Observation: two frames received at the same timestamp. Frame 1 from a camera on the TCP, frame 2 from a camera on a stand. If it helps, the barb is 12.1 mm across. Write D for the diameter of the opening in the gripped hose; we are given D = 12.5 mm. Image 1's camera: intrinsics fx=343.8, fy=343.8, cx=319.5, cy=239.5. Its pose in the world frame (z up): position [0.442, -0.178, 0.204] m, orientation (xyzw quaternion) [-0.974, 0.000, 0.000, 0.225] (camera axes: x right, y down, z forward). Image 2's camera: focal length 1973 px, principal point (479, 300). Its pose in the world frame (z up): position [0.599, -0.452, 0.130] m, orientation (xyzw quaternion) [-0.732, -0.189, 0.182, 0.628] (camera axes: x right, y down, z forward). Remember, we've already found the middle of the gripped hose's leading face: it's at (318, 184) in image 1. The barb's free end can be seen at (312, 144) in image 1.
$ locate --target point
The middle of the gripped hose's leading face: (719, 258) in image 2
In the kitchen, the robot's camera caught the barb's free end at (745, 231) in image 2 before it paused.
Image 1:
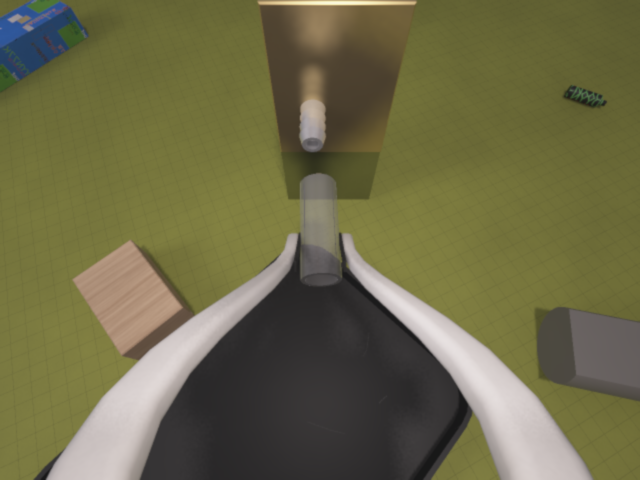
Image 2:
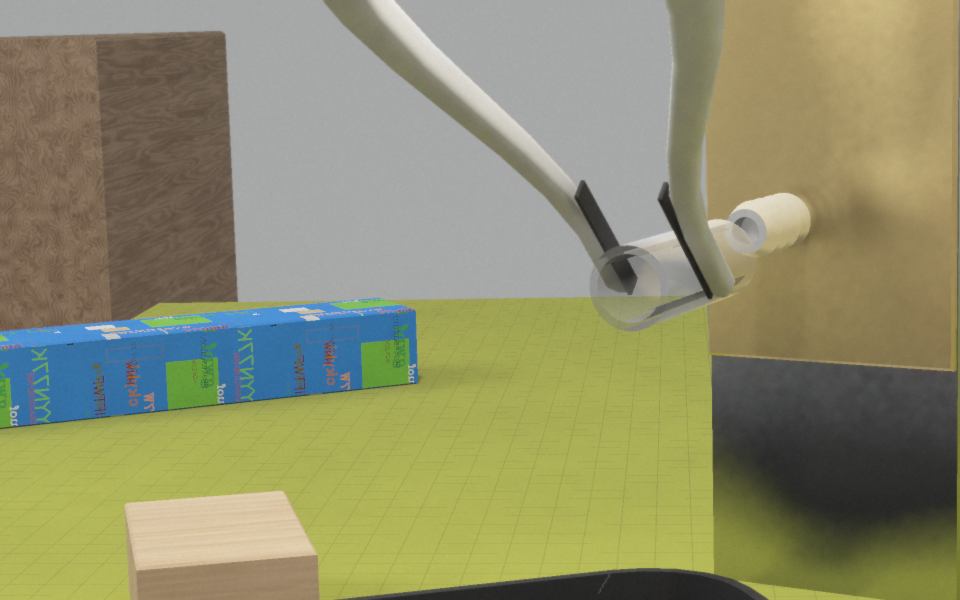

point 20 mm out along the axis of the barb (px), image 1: (312, 181)
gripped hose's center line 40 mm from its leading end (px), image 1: (321, 270)
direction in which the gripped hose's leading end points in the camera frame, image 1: [-0.03, -0.90, 0.44]
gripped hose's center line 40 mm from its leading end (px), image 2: (637, 285)
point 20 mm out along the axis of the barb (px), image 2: (706, 242)
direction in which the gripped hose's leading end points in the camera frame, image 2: [0.48, -0.14, 0.87]
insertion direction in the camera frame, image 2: [0.51, -0.14, 0.85]
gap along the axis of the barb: 19.2 mm
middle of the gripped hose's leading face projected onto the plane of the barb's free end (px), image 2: (756, 247)
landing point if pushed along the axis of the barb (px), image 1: (318, 149)

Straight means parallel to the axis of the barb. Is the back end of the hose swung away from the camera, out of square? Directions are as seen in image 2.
No

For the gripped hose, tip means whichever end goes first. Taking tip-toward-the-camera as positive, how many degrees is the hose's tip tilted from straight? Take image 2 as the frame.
-1.7 degrees

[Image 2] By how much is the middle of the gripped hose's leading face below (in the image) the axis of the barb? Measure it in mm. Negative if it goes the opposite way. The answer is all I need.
3.8

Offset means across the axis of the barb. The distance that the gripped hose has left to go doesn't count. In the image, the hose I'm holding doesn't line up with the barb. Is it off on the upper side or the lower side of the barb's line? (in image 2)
lower

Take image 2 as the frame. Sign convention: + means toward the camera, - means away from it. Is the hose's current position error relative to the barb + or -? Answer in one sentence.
The error is +.

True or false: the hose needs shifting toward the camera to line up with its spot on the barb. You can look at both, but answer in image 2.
False

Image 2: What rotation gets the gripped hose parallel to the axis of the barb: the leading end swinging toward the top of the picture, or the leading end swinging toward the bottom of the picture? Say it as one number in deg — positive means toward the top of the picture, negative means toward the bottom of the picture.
-0.6

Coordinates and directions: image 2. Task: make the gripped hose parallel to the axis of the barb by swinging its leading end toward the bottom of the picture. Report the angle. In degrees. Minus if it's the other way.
0.6
